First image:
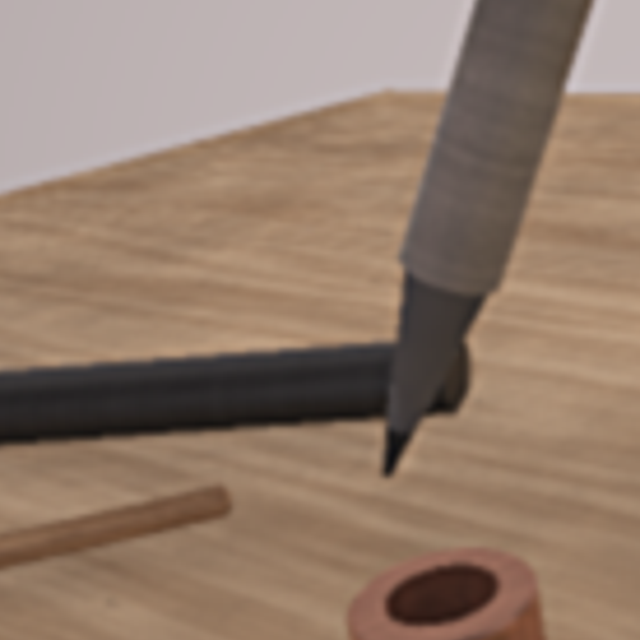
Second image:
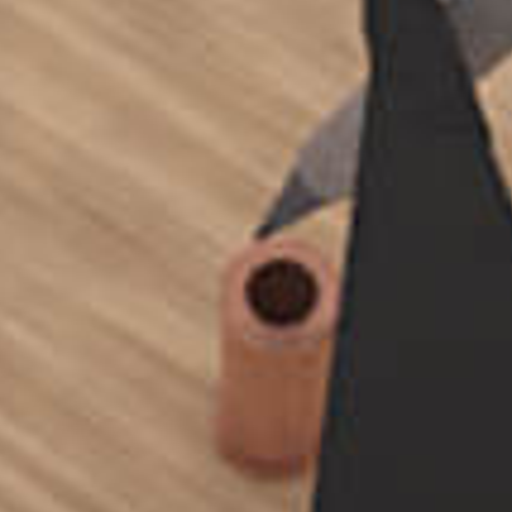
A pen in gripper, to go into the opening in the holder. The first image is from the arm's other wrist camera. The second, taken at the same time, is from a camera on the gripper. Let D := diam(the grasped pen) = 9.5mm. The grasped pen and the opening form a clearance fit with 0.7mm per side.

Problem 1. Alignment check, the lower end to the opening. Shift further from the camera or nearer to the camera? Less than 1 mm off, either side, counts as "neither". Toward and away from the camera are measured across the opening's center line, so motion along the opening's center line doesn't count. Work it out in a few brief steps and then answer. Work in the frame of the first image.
The first image: lower end at (386, 475), opening at (442, 594)
The second image: lower end at (256, 238), opening at (282, 292)
Let g be the gap along the axis, d the offset away from the first image's camera, and s the offset to the right in the first image
s ≈ -3.1 mm
In the first image it looks 11.8 mm out along the axis: 0.87 g + 0.49 d + 0.01 s = 11.8
In the second image it looks 7.0 mm out along the axis: 0.44 g + 0.85 d + 0.3 s = 7.0
Solving: g = 11.8 mm, d = 3.2 mm
Answer: Nearer
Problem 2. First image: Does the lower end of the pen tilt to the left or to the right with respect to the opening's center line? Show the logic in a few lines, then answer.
Lower end at (386, 475)
30 mm back along its center line: (478, 181)
If it were straight, that would be at (328, 163)
The difference has a component of 142.8 px to the right
At about 11.76 px/mm, that's 142.8 / 11.76 = 12.1 mm
Its top leans asin(12.1 / 30) = 24° that way, so its lower end points to the left
Answer: Left
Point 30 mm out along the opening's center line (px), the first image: (389, 294)
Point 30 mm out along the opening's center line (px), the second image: (289, 186)
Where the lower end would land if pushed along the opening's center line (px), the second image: (255, 277)
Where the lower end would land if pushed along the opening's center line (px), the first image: (406, 585)
